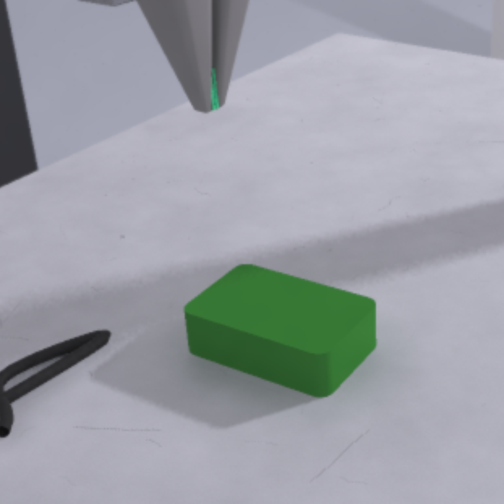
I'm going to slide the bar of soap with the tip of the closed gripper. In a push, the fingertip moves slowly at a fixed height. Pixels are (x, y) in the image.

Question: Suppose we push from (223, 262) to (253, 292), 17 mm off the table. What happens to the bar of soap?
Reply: It slides along with almost no turn.
